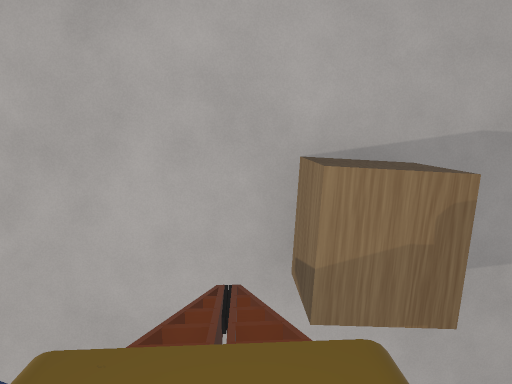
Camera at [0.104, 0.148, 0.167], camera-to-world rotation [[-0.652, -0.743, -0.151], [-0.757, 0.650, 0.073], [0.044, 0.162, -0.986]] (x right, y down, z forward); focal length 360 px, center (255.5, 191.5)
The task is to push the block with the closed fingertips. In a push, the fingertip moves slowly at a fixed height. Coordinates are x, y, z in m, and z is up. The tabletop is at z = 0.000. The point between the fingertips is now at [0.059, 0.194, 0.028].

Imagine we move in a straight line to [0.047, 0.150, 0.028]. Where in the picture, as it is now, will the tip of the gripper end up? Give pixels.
[330, 244]

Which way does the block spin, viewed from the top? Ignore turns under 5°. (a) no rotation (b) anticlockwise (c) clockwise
a
